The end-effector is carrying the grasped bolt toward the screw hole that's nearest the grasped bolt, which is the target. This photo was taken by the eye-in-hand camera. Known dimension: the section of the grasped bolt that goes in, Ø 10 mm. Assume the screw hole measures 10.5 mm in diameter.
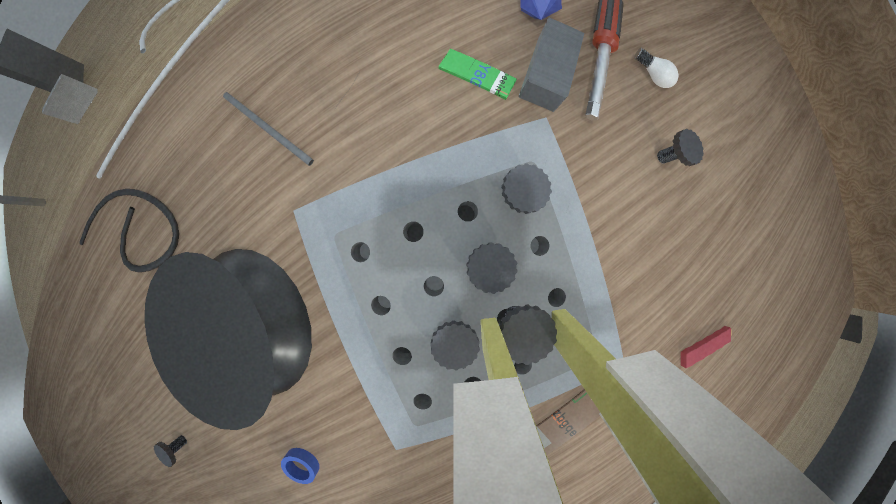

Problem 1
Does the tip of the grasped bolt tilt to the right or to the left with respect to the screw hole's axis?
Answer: right
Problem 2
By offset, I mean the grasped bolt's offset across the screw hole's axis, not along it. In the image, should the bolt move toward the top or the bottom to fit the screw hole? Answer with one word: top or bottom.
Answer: bottom
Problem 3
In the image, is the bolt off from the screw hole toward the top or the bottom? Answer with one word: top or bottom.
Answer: top
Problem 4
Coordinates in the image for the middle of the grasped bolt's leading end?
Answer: (513, 315)
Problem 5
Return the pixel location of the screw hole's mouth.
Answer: (506, 318)
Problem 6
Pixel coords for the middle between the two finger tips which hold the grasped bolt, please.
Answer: (524, 330)
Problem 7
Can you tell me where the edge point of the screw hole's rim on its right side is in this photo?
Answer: (516, 318)
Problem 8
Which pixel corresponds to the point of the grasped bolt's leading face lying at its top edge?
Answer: (514, 305)
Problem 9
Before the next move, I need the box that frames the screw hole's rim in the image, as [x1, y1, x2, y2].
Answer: [497, 308, 516, 327]
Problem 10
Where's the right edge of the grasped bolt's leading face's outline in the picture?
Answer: (523, 314)
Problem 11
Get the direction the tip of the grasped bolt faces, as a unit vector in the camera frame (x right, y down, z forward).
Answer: [0.02, -0.07, 1.00]
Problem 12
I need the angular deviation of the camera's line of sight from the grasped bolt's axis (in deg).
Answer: 19
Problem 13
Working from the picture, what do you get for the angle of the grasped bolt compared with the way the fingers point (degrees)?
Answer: 5
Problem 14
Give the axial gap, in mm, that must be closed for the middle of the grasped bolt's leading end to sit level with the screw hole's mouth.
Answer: 9.2 mm
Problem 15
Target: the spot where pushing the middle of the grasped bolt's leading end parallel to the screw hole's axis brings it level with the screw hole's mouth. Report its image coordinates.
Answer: (509, 311)
